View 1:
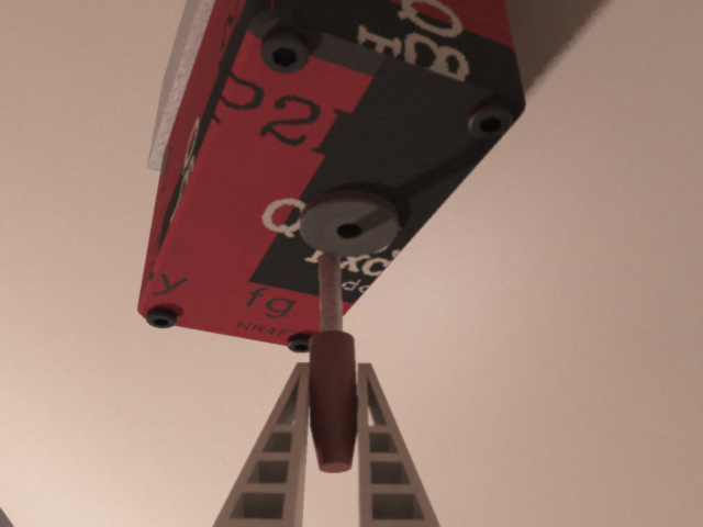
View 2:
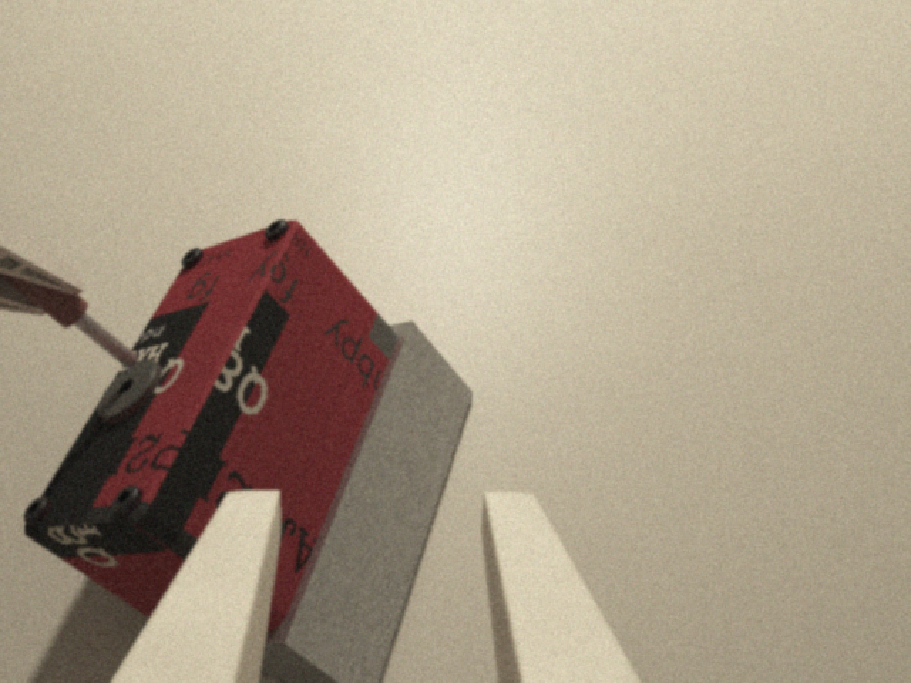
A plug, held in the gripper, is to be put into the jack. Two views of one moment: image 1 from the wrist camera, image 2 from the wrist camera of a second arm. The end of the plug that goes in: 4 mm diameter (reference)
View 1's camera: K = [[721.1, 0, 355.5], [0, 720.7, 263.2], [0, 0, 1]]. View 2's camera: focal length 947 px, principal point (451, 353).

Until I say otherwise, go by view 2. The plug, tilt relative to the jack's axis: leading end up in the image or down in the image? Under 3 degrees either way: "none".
none
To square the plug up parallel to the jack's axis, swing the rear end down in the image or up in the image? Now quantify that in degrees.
Up, 1.2 degrees
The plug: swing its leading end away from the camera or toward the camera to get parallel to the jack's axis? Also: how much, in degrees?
Away, 0.8 degrees
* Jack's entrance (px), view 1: (349, 230)
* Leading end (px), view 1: (329, 255)
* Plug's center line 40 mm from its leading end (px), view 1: (335, 465)
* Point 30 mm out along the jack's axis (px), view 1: (351, 380)
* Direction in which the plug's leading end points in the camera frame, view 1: [-0.04, -0.84, 0.55]
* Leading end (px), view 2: (132, 362)
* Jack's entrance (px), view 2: (126, 386)
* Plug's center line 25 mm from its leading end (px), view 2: (52, 295)
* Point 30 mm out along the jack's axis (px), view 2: (29, 305)
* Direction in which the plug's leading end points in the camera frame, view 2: [0.55, 0.62, 0.56]
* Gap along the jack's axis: 3 mm
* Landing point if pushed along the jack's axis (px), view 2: (140, 369)
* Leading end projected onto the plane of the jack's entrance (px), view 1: (329, 243)
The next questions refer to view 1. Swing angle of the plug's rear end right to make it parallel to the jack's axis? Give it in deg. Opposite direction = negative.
-1.4
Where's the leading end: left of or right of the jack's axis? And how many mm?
Left, 4 mm
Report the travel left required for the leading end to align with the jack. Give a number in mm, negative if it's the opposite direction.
-4
